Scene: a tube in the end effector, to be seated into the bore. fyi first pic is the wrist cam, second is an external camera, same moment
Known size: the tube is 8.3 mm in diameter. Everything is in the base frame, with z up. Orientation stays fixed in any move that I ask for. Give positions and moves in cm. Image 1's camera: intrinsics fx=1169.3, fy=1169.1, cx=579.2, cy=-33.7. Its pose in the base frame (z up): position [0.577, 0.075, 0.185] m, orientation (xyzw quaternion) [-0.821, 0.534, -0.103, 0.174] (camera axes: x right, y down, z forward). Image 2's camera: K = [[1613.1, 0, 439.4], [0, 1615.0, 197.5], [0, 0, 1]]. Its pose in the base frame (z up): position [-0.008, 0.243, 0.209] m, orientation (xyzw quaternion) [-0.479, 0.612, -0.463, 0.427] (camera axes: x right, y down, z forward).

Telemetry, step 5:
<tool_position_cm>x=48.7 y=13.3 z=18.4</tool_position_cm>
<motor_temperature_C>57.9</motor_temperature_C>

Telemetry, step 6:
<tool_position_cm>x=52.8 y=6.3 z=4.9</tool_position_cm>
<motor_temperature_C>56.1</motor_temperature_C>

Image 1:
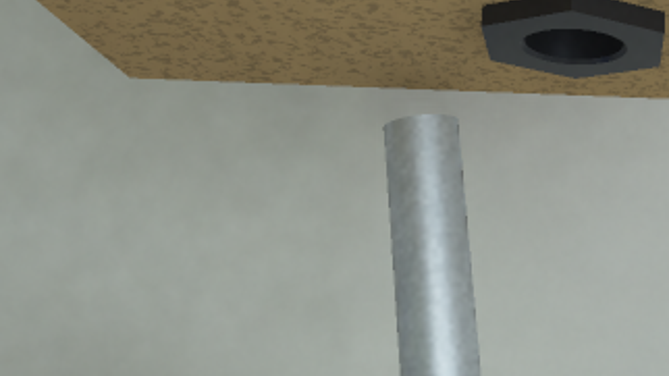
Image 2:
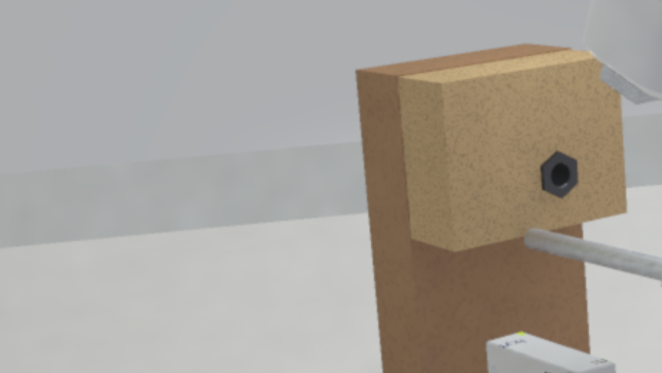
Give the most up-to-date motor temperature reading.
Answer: 56.1 C

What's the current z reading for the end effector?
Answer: 4.9 cm
